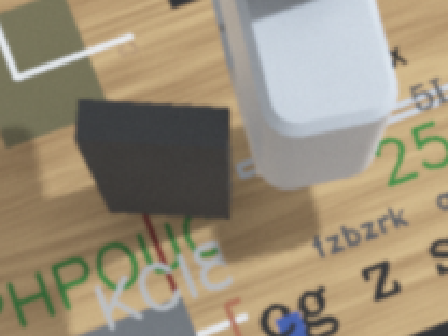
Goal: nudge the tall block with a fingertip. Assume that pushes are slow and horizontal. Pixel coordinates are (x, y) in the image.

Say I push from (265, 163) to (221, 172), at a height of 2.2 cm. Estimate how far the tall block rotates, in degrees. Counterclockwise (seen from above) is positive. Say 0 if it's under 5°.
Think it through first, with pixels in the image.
In the image, it goes mostly left.
The center of mass is at (162, 166). Projected to the push's height, it's at (167, 183).
The push's line passes through the center of mass.
Pushing left, through the center of mass, slides it with almost no turn.
Answer: 0
